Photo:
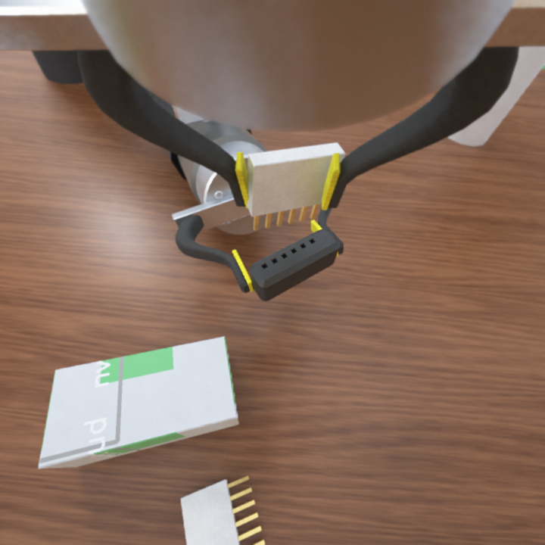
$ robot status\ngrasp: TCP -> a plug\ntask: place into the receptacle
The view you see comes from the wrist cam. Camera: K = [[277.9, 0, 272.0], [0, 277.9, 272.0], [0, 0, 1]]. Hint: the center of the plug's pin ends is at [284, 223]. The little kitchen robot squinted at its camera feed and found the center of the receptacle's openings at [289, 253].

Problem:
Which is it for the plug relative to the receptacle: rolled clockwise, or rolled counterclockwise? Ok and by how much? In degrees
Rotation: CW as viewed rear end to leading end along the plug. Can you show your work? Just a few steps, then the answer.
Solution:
Across its leading end, its midline runs from [253, 229] to [313, 217]
Matched to the receptacle, that would run from [256, 234] to [310, 213]
So it's rolled about 12° clockwise
Answer: Clockwise, 12 deg
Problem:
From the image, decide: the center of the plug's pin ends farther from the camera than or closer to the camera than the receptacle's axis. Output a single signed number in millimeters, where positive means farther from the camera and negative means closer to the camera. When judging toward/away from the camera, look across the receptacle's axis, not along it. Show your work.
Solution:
Leading end at [284, 223], receptacle at [289, 253]
Gap along the axis ≈ 12.8 mm
Pushed straight in, it lands at [283, 241]
Its miss has a component of 10.8 px farther from the camera
Scale that way ≈ 1.81 px/mm
Offset = 10.8 / 1.81 = 6.0 mm
Answer: +6.0
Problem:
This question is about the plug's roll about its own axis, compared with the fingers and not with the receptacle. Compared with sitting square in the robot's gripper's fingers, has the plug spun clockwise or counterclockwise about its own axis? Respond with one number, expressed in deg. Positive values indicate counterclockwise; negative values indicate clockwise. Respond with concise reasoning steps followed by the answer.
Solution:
Across its leading end, its midline runs from [253, 229] to [313, 217]
Square in the fingers, that would run from [252, 220] to [316, 226]
So it's rolled about 22° counterclockwise
Answer: +22
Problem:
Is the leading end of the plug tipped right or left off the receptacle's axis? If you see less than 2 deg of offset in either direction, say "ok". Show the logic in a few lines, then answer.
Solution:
Leading end at [284, 223]
30 mm back along its center line: [296, 160]
If it were straight, that would be at [287, 162]
The difference has a component of 9.2 px right
At about 3.07 px/mm, that's 9.2 / 3.07 = 3.0 mm
Its rear end leans asin(3.0 / 30) = 6° that way, so its leading end points left
Answer: Left
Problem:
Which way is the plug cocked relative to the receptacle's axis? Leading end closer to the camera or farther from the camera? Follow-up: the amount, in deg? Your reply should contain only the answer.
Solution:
Closer, 2 deg
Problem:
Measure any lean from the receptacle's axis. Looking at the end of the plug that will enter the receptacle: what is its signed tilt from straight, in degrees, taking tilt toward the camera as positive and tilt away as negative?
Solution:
2°
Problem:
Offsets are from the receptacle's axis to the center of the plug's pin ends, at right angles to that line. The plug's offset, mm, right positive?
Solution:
-2.7 mm
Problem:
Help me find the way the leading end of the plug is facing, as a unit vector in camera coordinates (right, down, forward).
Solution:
[-0.10, 0.53, 0.84]
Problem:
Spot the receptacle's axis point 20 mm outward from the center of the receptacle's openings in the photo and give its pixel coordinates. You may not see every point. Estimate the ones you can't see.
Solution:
[291, 223]
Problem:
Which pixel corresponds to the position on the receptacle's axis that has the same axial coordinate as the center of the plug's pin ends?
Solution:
[290, 235]
